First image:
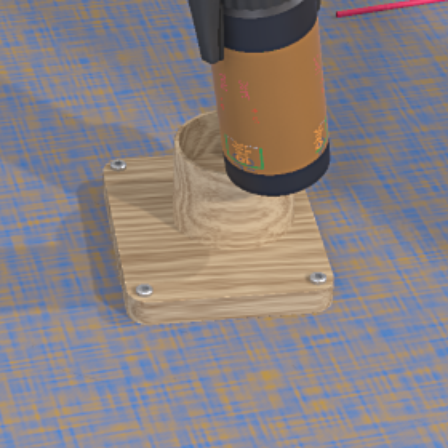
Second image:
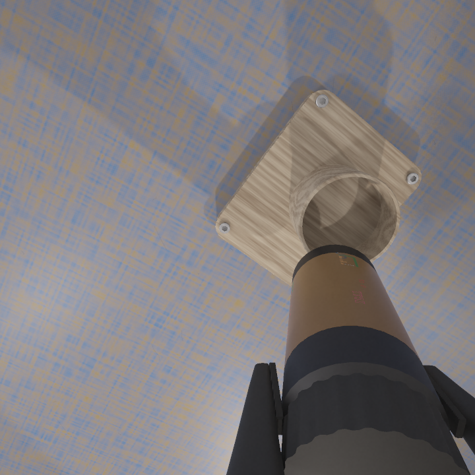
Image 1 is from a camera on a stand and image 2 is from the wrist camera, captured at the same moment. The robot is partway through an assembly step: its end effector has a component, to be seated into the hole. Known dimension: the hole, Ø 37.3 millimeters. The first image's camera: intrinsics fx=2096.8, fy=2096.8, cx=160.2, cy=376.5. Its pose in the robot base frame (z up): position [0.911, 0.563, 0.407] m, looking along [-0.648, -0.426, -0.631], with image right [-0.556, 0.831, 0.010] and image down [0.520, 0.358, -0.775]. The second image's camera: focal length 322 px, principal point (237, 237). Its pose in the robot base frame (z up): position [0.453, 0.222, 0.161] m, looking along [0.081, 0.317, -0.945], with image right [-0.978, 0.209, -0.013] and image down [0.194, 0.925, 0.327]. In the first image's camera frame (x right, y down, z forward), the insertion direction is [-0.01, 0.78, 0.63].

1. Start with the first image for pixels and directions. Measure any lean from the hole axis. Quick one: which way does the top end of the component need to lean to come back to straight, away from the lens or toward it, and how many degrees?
Away from the lens, 8°
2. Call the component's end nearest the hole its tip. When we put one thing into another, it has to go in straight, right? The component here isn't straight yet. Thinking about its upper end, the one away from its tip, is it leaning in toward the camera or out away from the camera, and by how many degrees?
In toward the camera, 8 degrees.
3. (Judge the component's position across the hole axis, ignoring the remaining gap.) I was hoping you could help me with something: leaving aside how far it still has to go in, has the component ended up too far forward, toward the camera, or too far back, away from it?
forward
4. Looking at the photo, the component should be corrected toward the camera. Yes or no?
No
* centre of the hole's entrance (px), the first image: (236, 141)
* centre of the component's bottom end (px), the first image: (278, 165)
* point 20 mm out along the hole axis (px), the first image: (238, 88)
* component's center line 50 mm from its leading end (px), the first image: (263, 38)
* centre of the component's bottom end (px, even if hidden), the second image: (333, 281)
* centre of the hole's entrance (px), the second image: (349, 223)
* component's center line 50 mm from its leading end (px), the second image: (348, 363)
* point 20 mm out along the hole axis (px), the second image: (367, 240)
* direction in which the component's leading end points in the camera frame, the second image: [0.20, -0.31, 0.93]
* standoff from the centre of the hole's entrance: 4 mm
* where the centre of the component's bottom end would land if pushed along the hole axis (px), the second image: (330, 276)
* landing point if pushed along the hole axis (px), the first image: (277, 176)
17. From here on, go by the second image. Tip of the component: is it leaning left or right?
Right.
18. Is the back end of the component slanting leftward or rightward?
It slants leftward.
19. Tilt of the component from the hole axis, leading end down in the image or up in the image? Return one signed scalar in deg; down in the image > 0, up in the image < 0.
0
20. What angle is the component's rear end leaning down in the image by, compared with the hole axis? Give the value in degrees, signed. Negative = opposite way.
0
